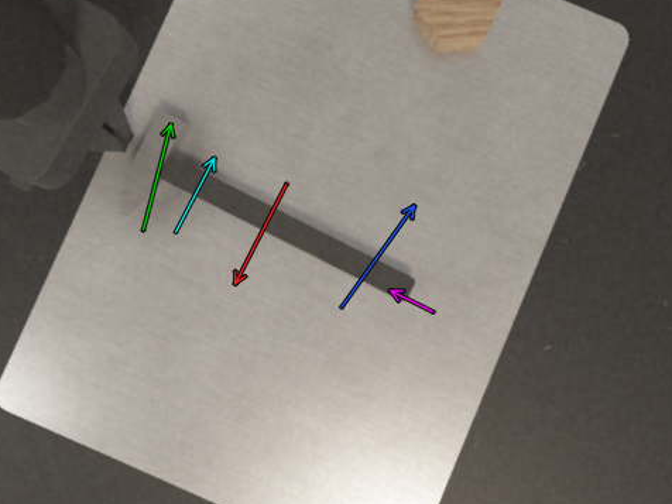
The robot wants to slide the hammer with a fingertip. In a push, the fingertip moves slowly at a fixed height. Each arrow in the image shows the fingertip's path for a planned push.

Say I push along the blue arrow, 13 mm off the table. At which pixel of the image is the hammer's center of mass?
(174, 167)

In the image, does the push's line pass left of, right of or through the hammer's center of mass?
Right of it

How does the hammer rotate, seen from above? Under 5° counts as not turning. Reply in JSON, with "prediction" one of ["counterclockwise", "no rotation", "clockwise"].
{"prediction": "counterclockwise"}
